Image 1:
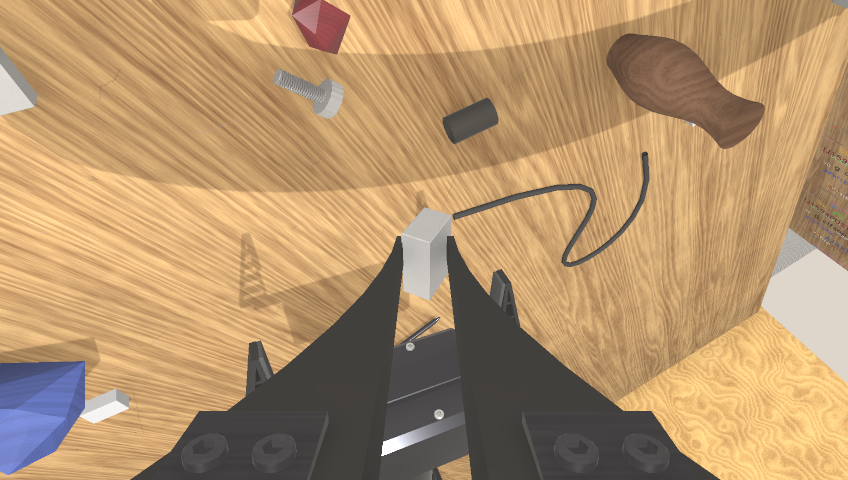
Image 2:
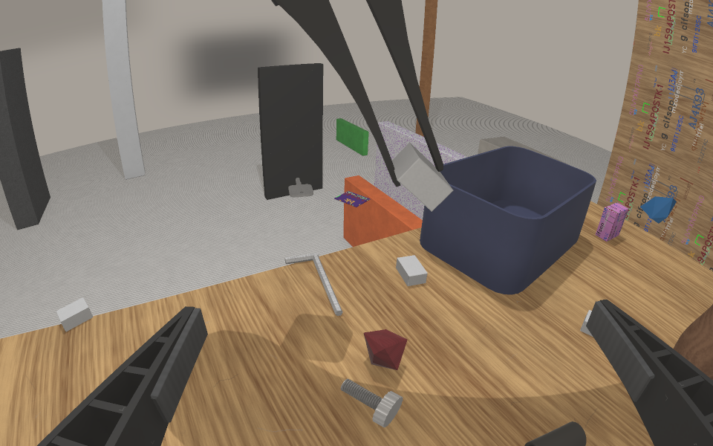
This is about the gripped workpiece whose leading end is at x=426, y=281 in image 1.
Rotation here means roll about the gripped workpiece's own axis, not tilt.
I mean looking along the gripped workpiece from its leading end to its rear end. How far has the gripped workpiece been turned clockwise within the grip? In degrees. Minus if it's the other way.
-27

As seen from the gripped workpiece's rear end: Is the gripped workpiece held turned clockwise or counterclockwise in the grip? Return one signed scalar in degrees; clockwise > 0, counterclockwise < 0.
27

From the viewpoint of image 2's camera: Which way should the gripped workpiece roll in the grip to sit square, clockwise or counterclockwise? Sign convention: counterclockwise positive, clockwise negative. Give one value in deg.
-27
